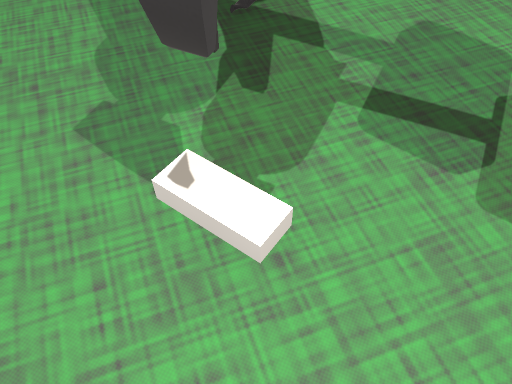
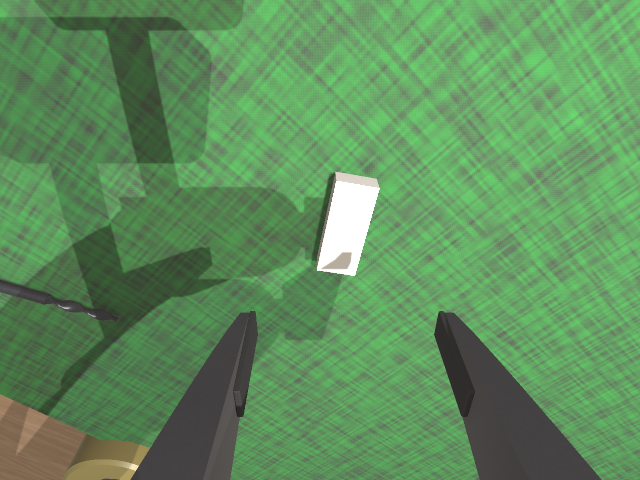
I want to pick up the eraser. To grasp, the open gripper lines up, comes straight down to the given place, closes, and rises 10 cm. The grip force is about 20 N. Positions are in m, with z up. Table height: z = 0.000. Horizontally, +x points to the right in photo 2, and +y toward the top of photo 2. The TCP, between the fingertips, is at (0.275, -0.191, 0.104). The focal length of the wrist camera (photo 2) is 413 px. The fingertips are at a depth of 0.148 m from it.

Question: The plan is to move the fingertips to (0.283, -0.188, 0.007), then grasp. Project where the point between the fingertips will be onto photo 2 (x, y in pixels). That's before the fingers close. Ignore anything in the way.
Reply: (350, 197)

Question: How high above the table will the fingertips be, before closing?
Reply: 0.007 m

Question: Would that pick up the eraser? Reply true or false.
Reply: true

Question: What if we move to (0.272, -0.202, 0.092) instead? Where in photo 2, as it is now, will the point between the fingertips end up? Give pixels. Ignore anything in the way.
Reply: (335, 321)

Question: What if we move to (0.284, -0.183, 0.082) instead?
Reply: (367, 266)
